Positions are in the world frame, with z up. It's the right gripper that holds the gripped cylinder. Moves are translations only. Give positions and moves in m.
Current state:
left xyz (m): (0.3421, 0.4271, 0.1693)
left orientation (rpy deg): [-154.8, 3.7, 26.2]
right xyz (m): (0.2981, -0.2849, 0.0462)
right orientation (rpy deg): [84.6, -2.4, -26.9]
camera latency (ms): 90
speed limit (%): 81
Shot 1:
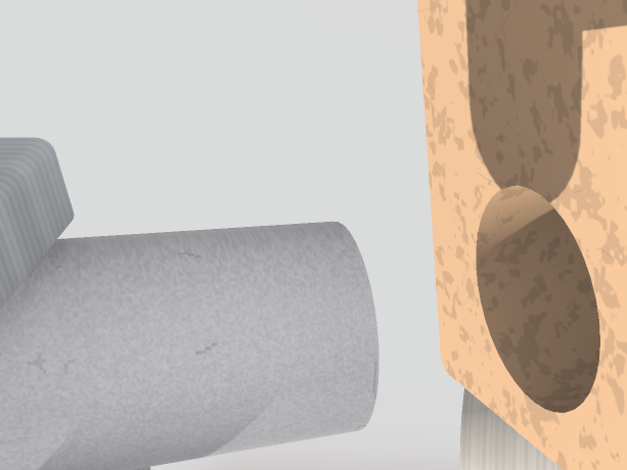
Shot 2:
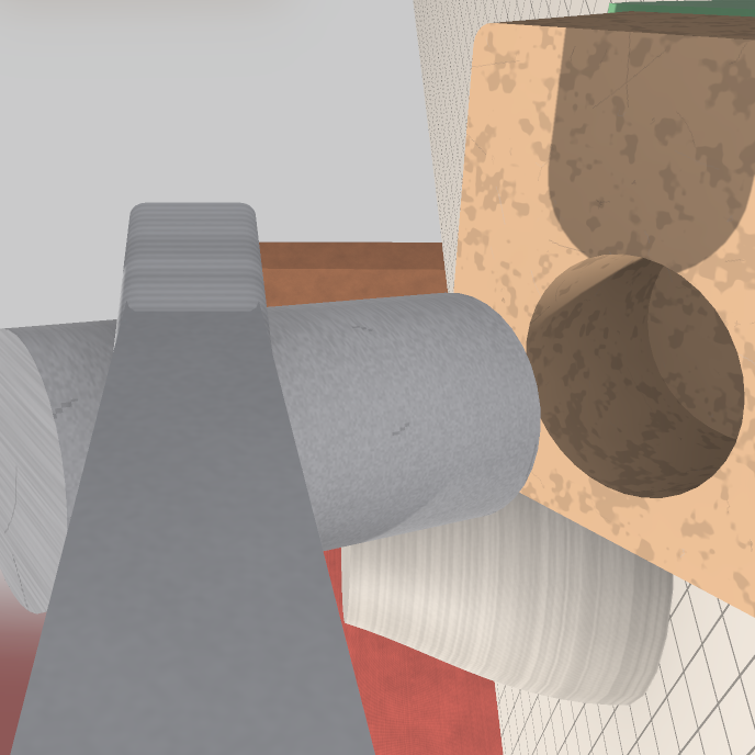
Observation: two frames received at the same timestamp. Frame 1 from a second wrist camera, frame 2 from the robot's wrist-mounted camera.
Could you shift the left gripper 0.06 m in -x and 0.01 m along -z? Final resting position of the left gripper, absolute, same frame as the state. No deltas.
(0.2821, 0.4271, 0.1593)
